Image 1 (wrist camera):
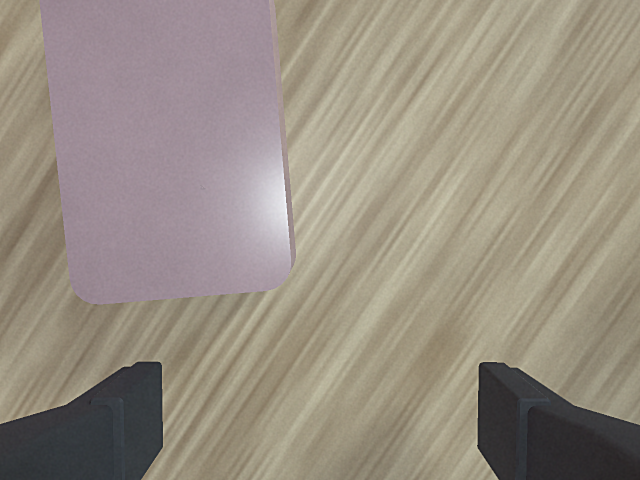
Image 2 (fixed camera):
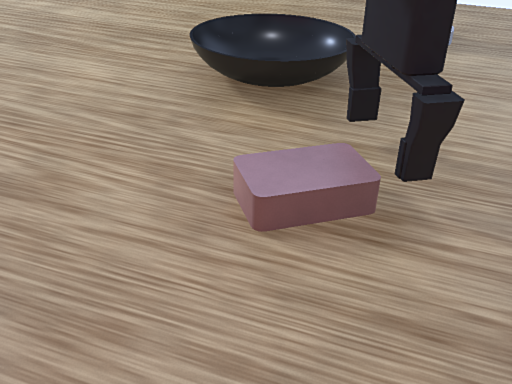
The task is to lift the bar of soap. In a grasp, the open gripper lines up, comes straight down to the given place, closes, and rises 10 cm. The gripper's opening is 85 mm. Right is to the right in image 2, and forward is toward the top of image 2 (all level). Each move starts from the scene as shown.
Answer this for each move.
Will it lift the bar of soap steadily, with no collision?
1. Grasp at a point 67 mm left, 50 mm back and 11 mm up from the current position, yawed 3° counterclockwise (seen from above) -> No.
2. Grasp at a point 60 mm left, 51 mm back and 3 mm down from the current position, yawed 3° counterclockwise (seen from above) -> Yes.
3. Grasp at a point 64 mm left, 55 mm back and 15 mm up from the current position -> No.
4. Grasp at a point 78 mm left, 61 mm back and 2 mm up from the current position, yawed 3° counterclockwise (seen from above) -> Yes.
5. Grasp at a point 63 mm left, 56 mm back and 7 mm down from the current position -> Yes.
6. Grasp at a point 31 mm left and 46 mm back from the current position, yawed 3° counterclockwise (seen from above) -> Yes.
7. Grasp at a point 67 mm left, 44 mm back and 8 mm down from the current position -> Yes.
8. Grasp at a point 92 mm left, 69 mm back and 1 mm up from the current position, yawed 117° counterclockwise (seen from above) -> No.
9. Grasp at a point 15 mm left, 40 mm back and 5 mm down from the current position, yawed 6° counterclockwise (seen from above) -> No.
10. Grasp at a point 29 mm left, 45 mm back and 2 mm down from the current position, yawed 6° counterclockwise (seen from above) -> Yes.
